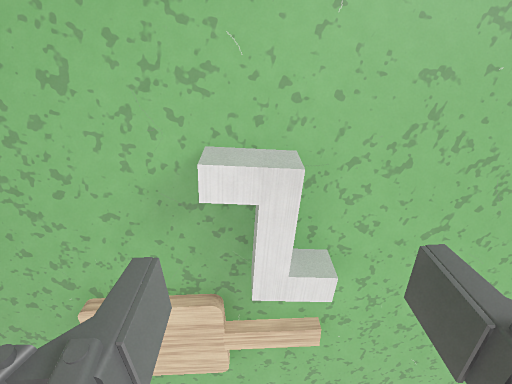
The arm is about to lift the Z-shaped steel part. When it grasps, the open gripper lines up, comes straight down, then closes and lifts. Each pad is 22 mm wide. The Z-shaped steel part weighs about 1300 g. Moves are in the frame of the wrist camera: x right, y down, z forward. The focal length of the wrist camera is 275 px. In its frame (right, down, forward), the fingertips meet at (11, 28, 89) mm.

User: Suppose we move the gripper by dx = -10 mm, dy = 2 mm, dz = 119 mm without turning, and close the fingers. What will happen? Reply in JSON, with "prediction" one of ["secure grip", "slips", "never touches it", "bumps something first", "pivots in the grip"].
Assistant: {"prediction": "secure grip"}

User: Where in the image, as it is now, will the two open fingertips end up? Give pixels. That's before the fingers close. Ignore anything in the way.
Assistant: (204, 234) and (308, 229)

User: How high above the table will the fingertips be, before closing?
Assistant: 18 mm

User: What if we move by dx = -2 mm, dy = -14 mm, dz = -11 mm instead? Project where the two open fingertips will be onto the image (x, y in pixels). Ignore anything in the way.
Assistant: (145, 247) and (425, 235)

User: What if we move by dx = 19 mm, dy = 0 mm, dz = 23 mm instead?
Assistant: (231, 264) and (425, 255)

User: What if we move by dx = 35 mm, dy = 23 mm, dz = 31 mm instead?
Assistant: (270, 312) and (451, 303)

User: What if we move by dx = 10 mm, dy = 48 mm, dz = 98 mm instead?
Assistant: (227, 306) and (343, 301)

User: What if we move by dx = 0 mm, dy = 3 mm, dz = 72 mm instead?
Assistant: (206, 246) and (341, 241)

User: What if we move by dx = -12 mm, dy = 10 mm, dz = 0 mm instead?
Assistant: (129, 313) and (373, 302)

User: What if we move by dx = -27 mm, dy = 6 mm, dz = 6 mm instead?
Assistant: (92, 296) and (322, 286)

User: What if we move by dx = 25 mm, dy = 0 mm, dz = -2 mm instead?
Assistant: (242, 285) and (492, 274)
